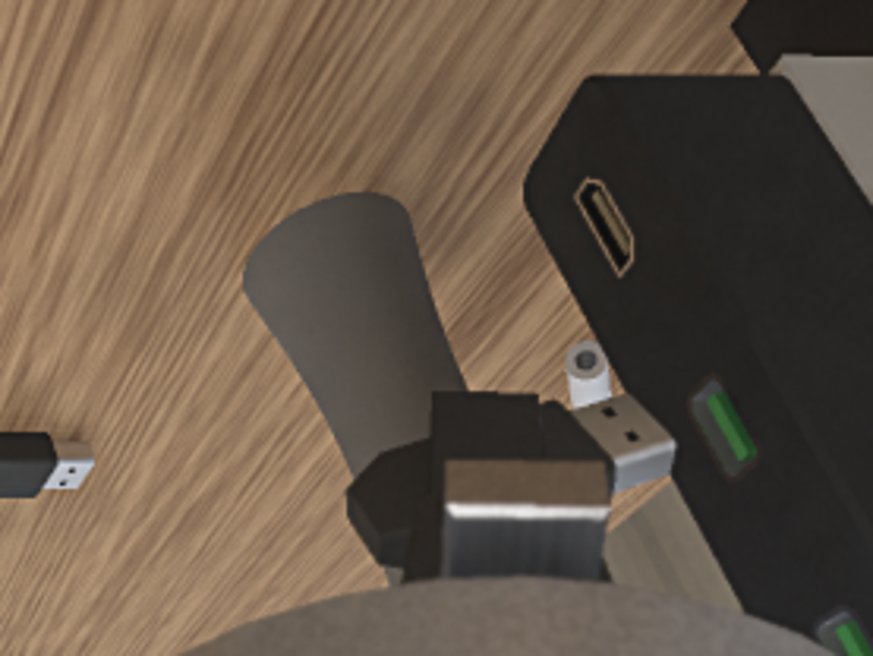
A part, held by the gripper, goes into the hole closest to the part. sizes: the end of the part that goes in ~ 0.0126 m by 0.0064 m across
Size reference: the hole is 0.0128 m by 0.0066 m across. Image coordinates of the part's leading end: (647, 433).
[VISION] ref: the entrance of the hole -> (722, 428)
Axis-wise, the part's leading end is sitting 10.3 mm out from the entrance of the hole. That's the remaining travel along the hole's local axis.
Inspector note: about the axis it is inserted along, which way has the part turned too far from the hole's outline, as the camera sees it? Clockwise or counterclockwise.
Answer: counterclockwise
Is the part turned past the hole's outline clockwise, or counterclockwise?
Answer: counterclockwise
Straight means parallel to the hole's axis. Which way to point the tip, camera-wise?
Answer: Away from the camera.
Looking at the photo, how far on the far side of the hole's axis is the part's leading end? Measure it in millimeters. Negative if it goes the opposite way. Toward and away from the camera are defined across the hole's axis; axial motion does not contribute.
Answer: +3.6
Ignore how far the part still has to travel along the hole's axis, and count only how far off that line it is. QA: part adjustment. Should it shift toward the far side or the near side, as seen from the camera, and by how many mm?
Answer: Near side, 3.6 mm
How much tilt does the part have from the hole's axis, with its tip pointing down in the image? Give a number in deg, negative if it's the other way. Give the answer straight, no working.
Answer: -6.3
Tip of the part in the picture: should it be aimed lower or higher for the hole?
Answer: lower
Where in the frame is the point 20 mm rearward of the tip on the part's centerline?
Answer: (519, 475)
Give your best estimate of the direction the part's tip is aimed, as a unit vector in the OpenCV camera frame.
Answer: [0.90, -0.32, 0.30]
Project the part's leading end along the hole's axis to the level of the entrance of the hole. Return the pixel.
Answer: (702, 422)
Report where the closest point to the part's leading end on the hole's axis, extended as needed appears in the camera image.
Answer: (667, 439)
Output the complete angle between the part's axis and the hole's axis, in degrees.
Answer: 12.4
